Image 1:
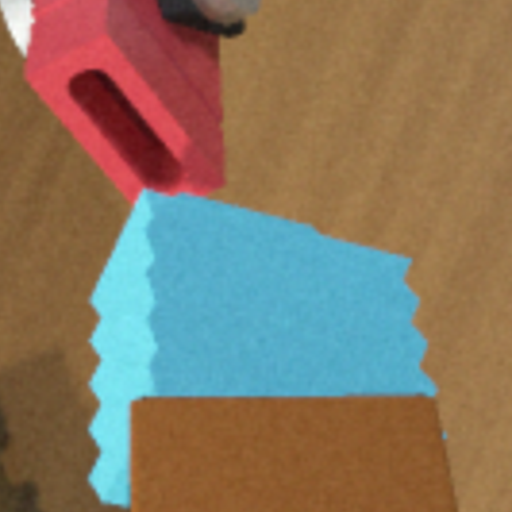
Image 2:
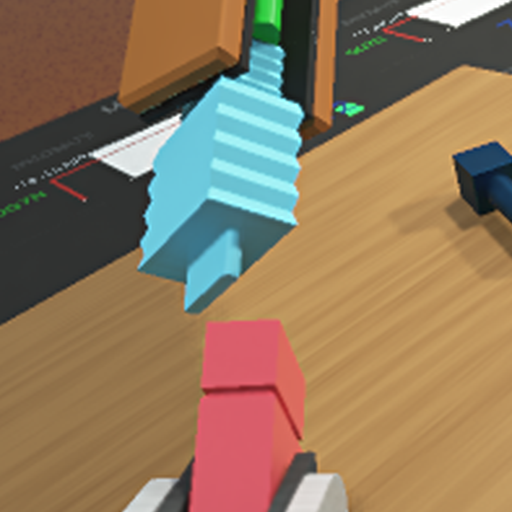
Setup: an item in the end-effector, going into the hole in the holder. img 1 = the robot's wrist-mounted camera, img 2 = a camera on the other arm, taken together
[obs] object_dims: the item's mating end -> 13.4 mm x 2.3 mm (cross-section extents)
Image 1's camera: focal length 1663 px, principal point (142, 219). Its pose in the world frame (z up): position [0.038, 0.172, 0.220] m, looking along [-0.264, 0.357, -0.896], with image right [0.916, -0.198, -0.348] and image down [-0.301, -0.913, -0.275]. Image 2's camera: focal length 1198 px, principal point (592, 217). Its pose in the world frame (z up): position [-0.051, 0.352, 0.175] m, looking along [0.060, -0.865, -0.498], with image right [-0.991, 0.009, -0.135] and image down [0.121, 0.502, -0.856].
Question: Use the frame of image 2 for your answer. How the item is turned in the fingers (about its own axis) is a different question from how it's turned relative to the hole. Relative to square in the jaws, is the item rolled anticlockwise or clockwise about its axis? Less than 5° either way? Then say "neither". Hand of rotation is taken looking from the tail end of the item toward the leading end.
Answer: Clockwise

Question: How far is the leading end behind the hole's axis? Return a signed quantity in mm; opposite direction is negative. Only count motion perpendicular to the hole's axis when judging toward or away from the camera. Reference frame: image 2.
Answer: 7.3

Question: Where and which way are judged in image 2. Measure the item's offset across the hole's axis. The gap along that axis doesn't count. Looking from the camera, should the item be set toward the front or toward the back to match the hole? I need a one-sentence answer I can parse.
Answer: It should be set toward the front.

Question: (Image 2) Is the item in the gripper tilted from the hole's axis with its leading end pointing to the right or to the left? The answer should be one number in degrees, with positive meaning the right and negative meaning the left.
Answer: 0

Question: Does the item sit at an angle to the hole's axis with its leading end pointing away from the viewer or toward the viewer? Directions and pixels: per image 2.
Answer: Toward

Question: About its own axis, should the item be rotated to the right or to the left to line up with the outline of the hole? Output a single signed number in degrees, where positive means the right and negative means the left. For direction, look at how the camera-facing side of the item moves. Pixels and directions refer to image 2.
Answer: -37

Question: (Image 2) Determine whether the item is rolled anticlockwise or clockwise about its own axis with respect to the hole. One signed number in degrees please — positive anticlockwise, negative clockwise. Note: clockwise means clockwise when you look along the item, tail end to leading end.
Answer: 37

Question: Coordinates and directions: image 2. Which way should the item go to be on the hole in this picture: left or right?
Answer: right

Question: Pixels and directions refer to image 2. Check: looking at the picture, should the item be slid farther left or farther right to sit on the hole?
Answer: Farther right
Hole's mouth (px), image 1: (127, 132)
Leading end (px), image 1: (243, 218)
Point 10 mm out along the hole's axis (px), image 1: (126, 205)
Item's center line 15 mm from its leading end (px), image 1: (256, 351)
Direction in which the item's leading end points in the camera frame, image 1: [-0.02, -0.67, 0.74]
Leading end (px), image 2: (210, 295)
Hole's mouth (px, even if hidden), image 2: (259, 353)
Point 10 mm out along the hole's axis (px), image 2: (263, 281)
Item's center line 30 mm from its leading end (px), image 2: (228, 114)
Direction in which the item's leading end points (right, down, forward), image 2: [0.08, 0.85, -0.52]
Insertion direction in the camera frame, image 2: [0.08, 0.87, -0.49]
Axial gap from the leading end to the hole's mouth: 11.2 mm
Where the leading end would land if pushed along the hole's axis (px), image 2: (203, 373)
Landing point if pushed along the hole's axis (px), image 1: (238, 136)

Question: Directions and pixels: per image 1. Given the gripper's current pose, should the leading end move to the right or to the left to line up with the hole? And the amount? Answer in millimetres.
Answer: Left, 9.7 mm

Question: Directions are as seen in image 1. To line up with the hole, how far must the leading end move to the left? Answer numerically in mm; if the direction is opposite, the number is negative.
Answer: 9.7
